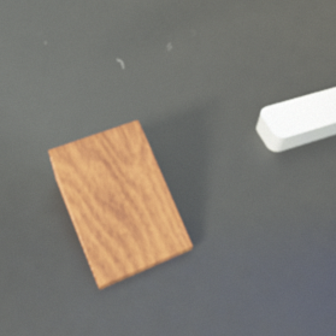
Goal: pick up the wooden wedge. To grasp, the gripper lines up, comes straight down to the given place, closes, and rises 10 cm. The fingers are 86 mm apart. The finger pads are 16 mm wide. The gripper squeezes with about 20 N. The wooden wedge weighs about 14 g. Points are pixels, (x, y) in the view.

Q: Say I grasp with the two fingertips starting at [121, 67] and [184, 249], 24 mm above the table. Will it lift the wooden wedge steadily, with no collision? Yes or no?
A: No
